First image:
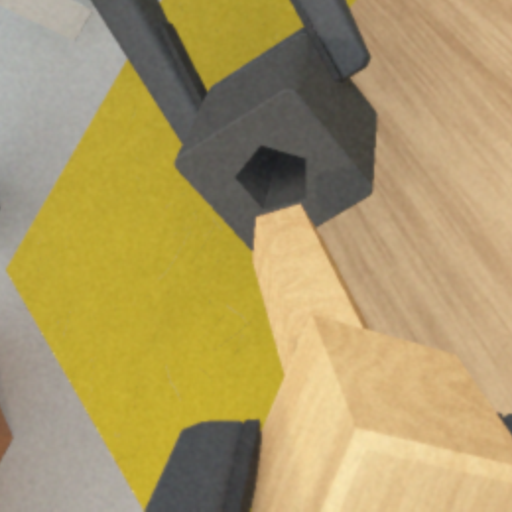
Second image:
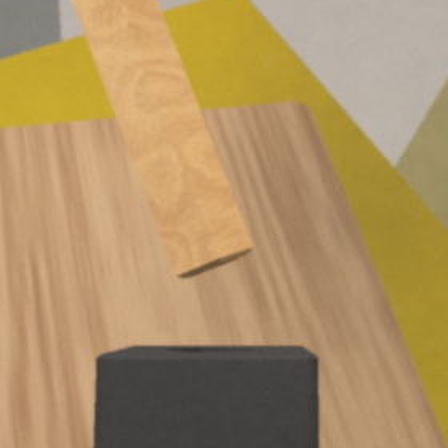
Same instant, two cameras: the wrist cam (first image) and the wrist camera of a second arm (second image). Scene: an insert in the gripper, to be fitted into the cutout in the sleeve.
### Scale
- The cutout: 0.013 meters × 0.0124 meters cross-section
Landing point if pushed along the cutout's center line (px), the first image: [293, 198]
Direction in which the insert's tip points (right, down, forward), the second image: [0.36, 0.93, -0.10]
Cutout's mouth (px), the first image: [274, 178]
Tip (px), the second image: [214, 266]

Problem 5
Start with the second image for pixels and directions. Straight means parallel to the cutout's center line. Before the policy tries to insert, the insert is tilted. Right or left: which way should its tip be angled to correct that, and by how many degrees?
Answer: Left, 21 degrees

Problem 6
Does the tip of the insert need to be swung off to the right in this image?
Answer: No.
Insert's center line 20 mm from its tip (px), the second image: [165, 138]
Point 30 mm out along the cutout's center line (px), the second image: [215, 129]
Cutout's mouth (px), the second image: [213, 349]
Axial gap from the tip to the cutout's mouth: 11.3 mm
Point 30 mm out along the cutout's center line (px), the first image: [244, 292]
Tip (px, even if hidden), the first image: [285, 237]
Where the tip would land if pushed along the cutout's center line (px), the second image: [214, 347]

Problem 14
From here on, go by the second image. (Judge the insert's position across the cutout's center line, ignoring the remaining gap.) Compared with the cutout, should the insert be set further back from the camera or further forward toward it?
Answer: Further forward

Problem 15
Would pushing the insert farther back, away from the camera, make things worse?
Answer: Yes

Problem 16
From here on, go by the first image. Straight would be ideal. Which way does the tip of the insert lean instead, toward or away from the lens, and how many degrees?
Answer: Away from the lens, 18°
